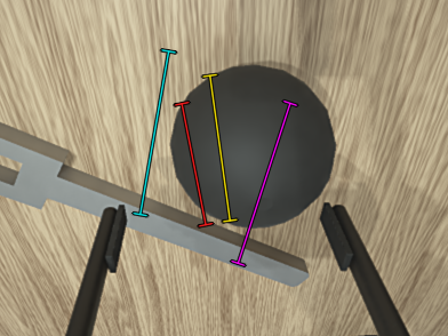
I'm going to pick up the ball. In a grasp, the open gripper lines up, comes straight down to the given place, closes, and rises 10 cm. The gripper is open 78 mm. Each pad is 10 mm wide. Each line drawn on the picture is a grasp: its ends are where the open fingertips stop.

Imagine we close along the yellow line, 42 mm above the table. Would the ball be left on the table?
No.
